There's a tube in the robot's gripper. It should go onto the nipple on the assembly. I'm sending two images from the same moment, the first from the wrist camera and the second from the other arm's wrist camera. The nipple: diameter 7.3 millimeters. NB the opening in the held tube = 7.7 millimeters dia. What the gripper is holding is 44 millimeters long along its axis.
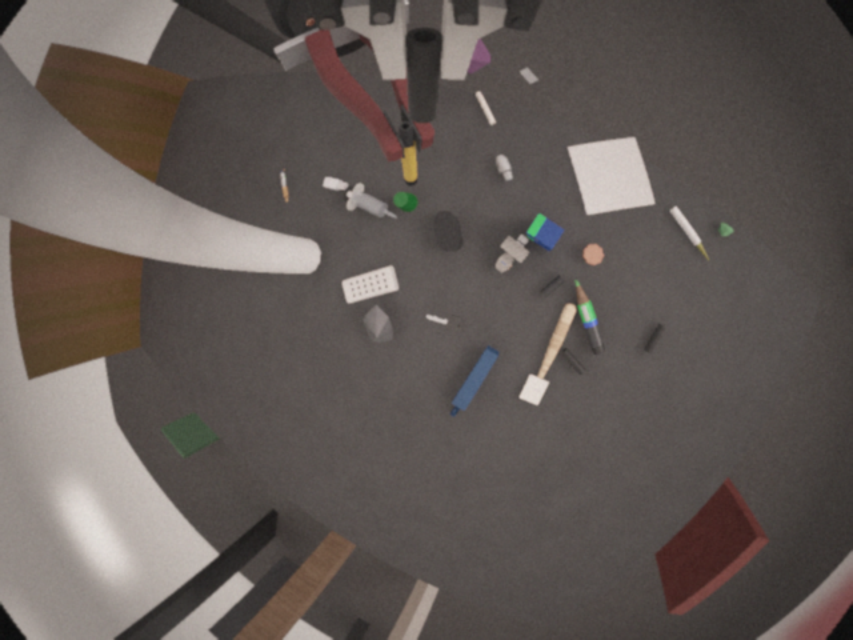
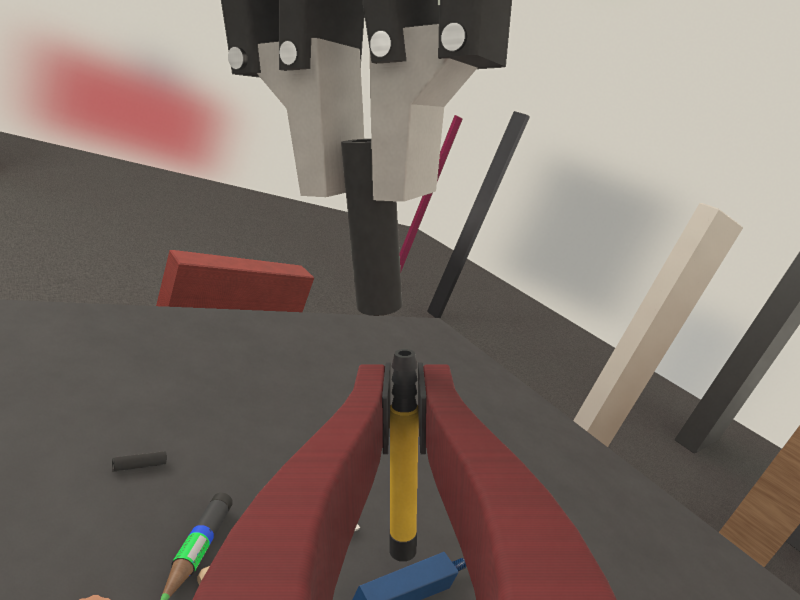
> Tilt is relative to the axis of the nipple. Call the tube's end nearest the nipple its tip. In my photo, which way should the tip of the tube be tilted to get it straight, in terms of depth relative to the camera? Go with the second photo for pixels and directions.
Toward the camera
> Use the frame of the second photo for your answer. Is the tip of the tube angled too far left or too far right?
Too far right
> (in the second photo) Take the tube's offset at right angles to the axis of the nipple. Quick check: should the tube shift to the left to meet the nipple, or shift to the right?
It should shift to the right.
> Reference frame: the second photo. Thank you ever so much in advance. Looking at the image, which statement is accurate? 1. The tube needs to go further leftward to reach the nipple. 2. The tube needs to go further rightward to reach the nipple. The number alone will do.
2
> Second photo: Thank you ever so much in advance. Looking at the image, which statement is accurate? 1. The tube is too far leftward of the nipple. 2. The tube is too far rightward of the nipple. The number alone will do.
1
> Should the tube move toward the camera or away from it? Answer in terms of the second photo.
toward
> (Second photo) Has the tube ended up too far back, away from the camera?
Yes
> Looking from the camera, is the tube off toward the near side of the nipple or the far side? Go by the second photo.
Far side
